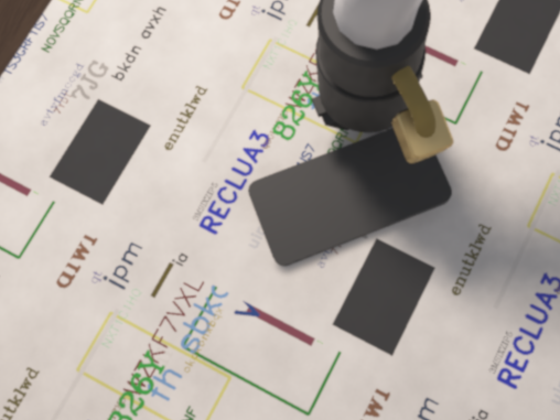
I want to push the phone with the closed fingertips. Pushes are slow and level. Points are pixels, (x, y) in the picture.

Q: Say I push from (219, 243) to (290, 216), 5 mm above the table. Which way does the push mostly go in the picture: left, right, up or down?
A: right

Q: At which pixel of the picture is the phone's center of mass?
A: (349, 192)

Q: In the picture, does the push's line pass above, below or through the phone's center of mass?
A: Through it

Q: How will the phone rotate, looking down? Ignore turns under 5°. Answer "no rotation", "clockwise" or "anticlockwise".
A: no rotation
